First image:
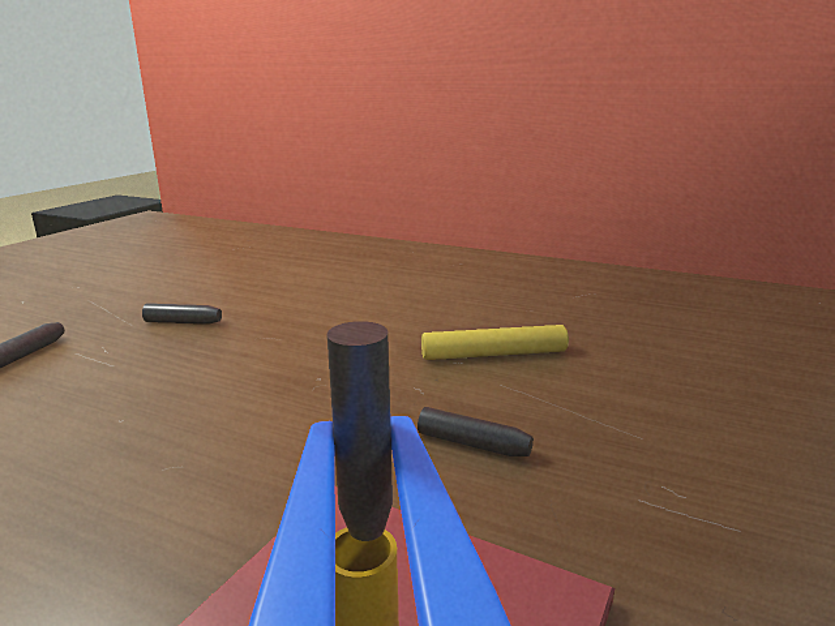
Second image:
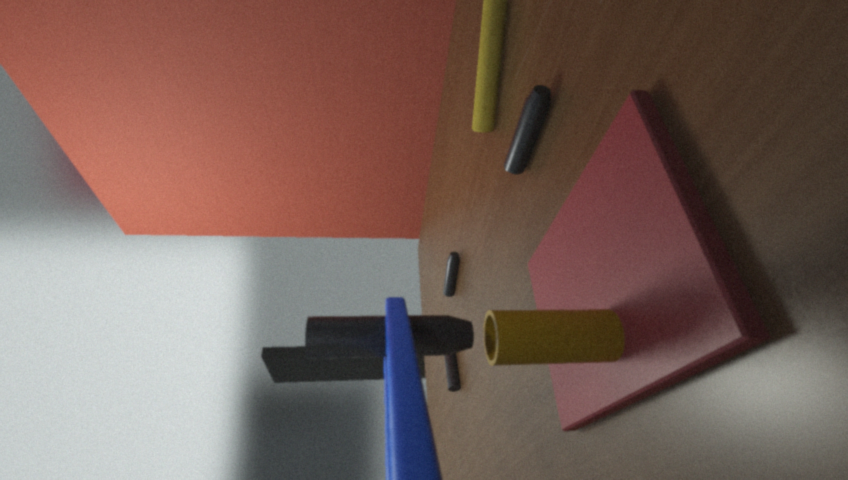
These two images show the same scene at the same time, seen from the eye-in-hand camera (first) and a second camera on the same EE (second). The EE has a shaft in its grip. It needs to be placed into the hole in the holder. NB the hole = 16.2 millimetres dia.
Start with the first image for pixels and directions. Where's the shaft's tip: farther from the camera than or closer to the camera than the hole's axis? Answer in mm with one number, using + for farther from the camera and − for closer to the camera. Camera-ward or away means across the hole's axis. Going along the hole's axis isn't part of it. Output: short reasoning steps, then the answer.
The first image: tip at (366, 528), hole at (360, 549)
The second image: tip at (470, 334), hole at (490, 337)
Let g be the gap along the axis, d the offset away from the first image's camera, and s the offset to the right in the first image
s ≈ 1.9 mm
In the first image it looks 5.0 mm out along the axis: 0.74 g + 0.67 d = 5.0
In the second image it looks 6.7 mm out along the axis: 0.97 g + 0.22 d - 0.15 s = 6.7
Solving: g = 7.3 mm, d = -0.7 mm
So: -0.7
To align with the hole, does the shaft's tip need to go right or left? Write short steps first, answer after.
Tip at (366, 528), hole at (360, 549)
Gap along the axis ≈ 7.4 mm
Pushed straight in, it lands at (367, 550)
Its miss has a component of 7.2 px right
Scale that way ≈ 3.76 px/mm
Offset = 7.2 / 3.76 = 1.9 mm
So: Left
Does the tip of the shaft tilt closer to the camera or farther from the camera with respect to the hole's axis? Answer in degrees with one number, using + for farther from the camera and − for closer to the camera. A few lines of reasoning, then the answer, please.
If it were straight, the shaft would be seen about 49° from end-on
It's seen about 49° from end-on
Its tail end leans 49 - 49 = 0°
So: 0
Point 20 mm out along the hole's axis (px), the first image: (357, 487)
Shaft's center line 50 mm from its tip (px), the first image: (358, 356)
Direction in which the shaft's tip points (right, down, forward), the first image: [0.01, 0.93, 0.37]
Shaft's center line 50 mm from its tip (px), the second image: (325, 337)
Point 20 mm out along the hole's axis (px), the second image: (434, 338)
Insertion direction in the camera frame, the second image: [0.99, 0.01, 0.14]
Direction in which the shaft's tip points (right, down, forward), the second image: [0.99, 0.01, 0.14]
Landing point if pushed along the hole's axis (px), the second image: (491, 334)
